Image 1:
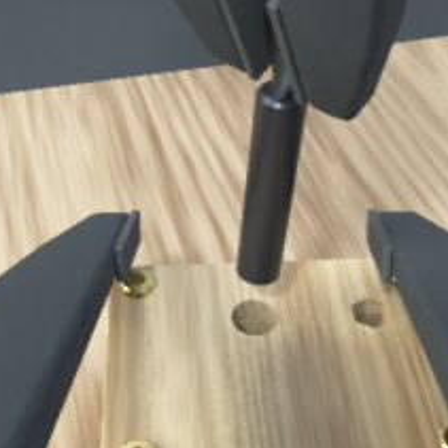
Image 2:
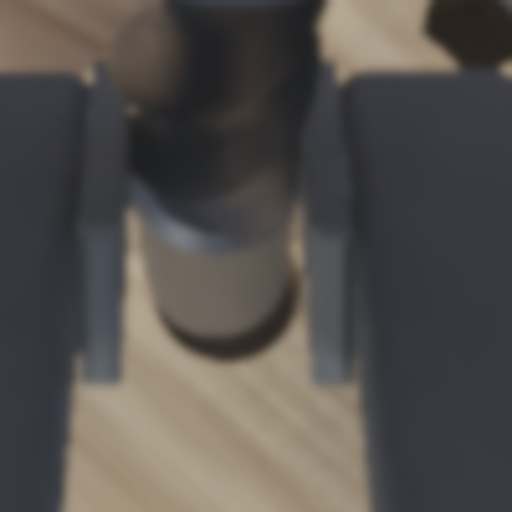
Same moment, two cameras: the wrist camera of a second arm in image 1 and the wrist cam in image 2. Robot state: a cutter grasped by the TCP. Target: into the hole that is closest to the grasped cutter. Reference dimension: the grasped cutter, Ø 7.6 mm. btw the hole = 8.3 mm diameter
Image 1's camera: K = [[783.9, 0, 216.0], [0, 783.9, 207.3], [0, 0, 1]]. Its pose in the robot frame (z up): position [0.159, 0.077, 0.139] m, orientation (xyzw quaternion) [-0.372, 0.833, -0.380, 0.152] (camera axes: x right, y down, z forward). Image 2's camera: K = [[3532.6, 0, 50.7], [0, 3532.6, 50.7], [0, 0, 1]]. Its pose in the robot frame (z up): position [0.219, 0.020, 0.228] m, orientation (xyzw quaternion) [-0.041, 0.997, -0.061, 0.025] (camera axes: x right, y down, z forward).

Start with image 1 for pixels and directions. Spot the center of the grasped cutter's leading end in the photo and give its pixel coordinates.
[257, 273]
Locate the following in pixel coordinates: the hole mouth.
[254, 317]
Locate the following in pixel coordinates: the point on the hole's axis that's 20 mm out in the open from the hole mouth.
[262, 236]
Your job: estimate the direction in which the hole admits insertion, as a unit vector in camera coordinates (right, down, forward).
[-0.03, 0.75, 0.67]
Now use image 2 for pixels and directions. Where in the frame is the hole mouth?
[226, 288]
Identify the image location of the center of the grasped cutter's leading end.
[215, 265]
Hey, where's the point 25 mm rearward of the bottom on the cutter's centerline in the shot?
[215, 199]
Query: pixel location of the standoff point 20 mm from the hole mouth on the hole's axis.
[228, 264]
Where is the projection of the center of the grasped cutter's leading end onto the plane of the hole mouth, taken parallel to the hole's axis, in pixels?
[215, 277]
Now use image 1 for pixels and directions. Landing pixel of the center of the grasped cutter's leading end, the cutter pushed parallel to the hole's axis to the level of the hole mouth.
[254, 313]
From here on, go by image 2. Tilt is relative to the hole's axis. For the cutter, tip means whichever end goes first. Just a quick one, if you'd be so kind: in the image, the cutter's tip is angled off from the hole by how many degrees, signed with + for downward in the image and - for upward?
+3°
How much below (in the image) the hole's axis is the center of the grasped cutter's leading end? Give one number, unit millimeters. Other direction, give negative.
-0.6
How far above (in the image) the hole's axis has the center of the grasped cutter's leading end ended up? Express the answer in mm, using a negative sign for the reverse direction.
0.6
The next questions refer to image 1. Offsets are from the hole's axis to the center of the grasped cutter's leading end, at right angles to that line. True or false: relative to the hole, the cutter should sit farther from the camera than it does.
False
